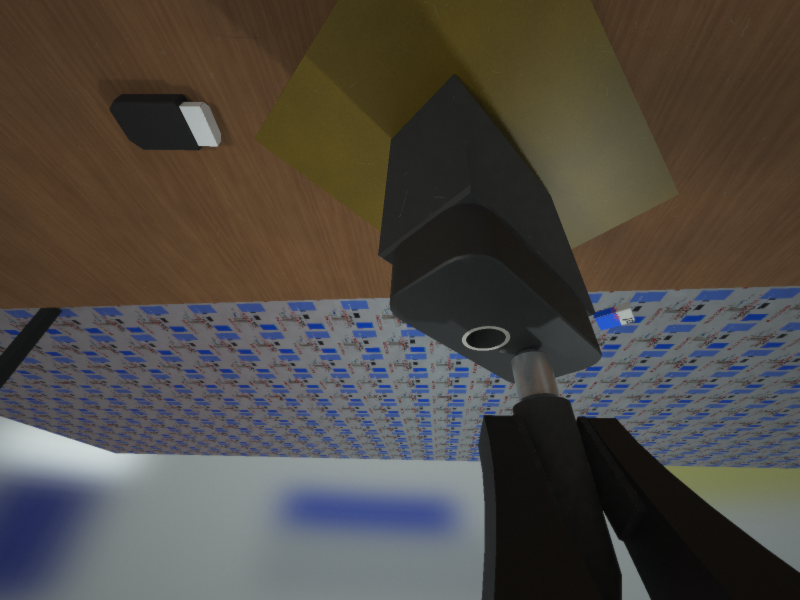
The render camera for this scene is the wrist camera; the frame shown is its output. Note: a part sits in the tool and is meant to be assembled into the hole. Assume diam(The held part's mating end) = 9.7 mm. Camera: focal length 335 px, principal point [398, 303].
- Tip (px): [528, 355]
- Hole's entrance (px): [485, 338]
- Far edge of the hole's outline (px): [488, 348]
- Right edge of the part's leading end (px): [541, 353]
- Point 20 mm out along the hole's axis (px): [495, 415]
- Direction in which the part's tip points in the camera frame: [0.02, -0.80, 0.60]
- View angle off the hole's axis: 59.5°
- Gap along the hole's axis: 1 mm
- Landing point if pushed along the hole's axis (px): [527, 350]

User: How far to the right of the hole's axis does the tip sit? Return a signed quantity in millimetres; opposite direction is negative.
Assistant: 10

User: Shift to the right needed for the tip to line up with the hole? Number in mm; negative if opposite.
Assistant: -10

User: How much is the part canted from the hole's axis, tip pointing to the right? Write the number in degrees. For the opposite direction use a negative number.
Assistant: -1.3

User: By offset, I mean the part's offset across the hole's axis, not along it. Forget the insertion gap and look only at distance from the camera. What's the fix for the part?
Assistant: Move it toward the camera.

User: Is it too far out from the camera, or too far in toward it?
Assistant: Too far out from the camera, 9 mm.

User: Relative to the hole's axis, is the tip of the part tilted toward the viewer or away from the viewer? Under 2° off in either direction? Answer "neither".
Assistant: neither
